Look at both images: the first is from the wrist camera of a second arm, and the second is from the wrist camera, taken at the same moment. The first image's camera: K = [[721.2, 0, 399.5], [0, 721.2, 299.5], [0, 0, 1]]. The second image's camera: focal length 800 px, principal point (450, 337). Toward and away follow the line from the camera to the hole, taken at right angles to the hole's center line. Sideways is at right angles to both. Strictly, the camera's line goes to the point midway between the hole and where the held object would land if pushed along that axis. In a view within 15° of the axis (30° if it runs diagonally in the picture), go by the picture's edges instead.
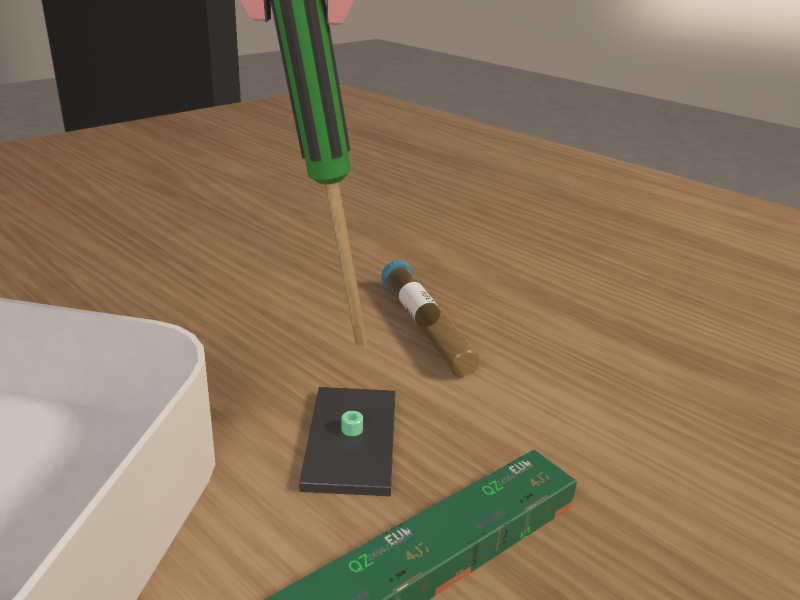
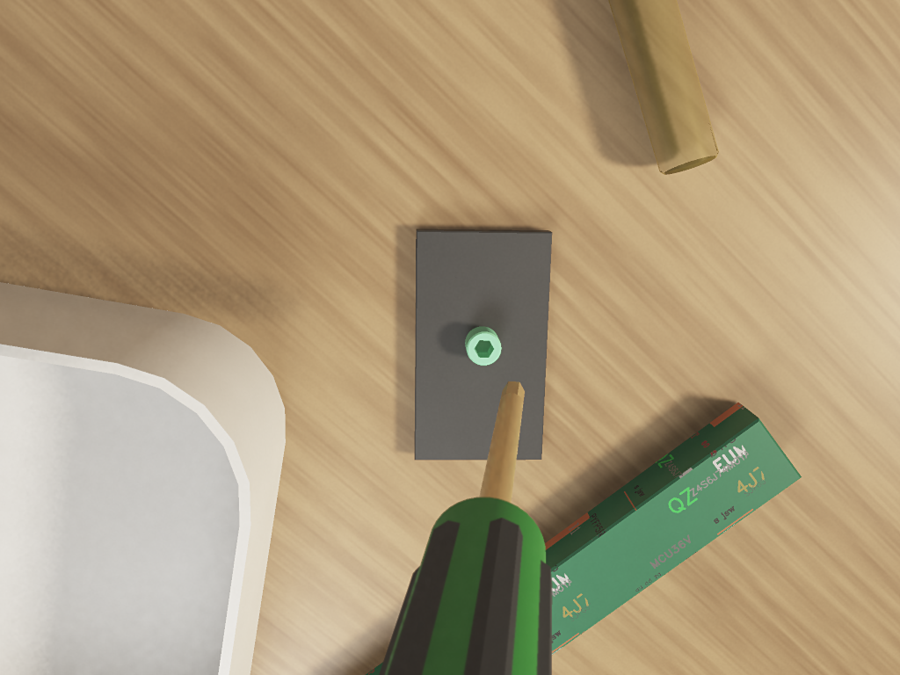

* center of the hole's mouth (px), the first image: (352, 416)
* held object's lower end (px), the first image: (361, 343)
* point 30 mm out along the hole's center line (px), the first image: (353, 360)
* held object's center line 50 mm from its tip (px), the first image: (341, 233)
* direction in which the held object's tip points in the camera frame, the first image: [0.13, 0.87, 0.48]
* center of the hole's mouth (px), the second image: (484, 348)
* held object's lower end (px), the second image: (513, 390)
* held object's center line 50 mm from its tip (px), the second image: (498, 479)
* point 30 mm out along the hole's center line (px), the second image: (495, 380)
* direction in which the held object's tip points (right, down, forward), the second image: [0.13, -0.23, 0.97]
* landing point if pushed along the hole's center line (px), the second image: (495, 348)
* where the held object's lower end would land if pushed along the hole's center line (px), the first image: (359, 416)
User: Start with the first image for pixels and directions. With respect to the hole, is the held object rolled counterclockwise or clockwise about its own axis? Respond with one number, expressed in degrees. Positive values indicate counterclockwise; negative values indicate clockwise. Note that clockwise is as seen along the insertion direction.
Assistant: 0
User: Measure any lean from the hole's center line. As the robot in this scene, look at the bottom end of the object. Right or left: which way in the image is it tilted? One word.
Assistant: right
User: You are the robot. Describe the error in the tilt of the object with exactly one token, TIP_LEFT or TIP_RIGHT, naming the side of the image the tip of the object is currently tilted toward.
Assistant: TIP_RIGHT
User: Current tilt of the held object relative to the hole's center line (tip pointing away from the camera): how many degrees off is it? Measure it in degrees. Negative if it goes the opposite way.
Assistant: -1
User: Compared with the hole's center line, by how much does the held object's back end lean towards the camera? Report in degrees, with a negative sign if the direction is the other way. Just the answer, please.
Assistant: -1
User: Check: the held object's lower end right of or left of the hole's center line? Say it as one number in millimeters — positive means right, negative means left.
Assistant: 3.2
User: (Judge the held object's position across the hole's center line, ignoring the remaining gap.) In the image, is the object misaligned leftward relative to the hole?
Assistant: No
